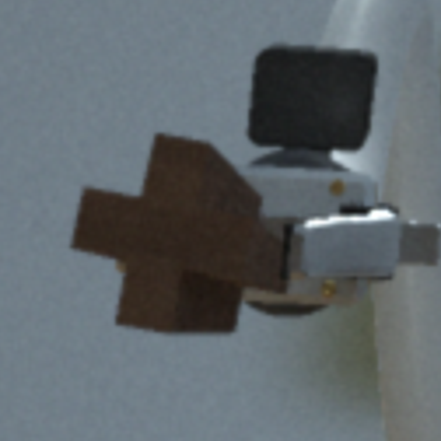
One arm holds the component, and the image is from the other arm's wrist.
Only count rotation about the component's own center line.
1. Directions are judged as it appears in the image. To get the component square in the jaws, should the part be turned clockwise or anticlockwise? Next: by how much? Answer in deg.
Anticlockwise, 7.4 deg

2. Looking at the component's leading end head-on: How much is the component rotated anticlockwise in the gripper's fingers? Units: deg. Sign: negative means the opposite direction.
-7.4

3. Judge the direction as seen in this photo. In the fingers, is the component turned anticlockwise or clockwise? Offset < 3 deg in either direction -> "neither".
Clockwise

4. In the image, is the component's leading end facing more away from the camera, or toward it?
Toward

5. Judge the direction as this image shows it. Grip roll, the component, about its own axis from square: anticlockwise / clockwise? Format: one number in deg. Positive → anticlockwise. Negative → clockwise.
-7.4
